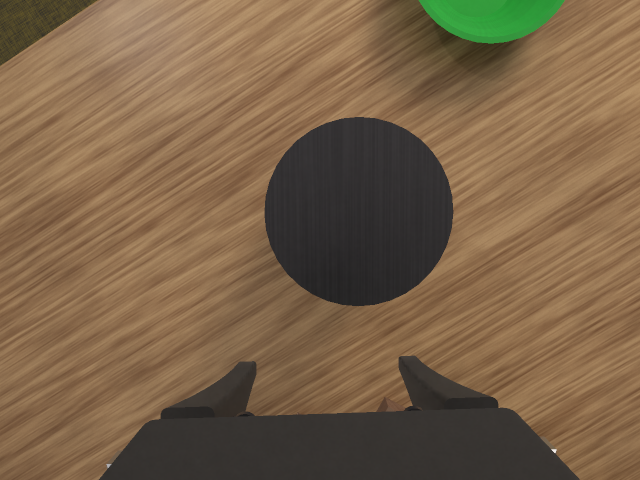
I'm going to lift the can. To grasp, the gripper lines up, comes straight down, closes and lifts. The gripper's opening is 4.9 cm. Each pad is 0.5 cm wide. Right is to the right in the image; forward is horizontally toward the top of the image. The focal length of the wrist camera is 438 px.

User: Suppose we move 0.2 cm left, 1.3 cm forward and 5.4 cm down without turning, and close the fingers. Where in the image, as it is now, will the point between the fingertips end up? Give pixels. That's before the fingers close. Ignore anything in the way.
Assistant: (322, 296)

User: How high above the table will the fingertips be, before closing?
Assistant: 8.0 cm

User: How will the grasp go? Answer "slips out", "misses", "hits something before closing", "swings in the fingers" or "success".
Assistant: hits something before closing
